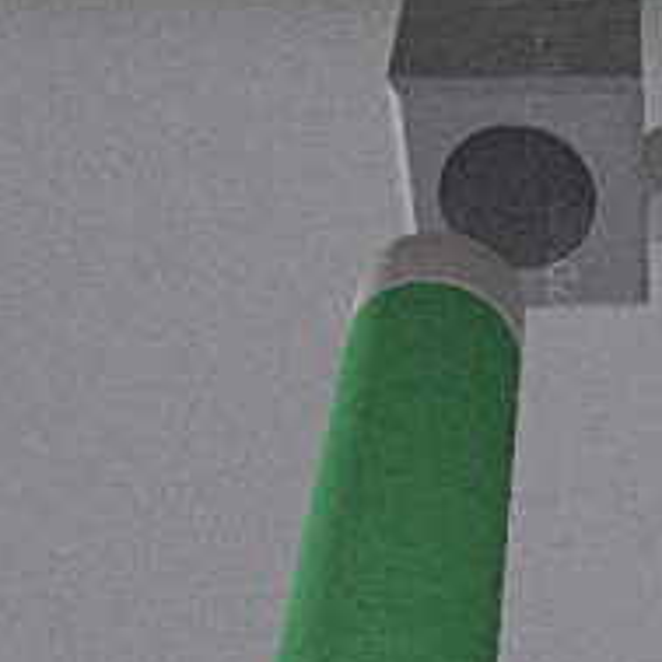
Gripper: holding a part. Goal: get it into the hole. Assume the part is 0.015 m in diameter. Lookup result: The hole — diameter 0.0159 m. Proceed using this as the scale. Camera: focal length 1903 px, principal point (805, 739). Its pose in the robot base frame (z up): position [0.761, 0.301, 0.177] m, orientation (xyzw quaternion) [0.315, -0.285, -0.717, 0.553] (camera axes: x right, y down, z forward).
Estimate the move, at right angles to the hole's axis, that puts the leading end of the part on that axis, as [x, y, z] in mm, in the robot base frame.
[-1.6, -5.7, 1.3]

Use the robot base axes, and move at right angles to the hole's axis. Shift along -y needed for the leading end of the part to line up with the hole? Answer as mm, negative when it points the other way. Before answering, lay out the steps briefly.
Move right ≈ 6.0 mm, along [-0.27, -0.96, 0.07]
Move to the far side ≈ 0.9 mm, along [0.00, 0.07, 1.00]
y: 6.0 × -0.96 + 0.9 × 0.07 = -5.7 mm
Answer: 5.7

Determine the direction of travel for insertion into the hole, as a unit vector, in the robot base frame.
[-0.96, 0.27, -0.02]

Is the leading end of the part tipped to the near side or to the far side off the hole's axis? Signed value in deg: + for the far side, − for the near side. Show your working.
If it were straight, the part would be seen about 29° from end-on
It's seen about 28° from end-on
Its back end leans 29 - 28 = 1° to the near side, so its leading end points to the far side
Answer: 1

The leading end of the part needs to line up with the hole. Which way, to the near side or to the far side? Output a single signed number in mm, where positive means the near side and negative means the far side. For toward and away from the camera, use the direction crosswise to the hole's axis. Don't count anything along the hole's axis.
-0.9

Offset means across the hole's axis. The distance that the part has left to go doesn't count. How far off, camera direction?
0.9 mm too close to the camera.

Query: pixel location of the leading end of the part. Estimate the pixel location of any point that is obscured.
(442, 302)

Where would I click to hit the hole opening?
(517, 198)

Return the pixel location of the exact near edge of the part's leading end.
(448, 237)

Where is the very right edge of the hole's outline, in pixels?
(595, 211)

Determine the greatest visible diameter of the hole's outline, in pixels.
160 px

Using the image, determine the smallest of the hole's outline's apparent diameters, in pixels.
144 px

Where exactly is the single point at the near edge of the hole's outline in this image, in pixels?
(526, 124)

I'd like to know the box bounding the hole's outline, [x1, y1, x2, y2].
[438, 124, 596, 269]

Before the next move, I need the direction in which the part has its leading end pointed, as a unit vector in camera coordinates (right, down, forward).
[-0.07, -0.65, 0.75]

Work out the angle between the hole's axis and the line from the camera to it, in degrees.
26 degrees

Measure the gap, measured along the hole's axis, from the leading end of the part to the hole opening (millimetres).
24.8 mm

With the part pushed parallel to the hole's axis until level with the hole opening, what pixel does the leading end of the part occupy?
(458, 180)

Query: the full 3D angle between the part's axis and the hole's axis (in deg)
1 degree
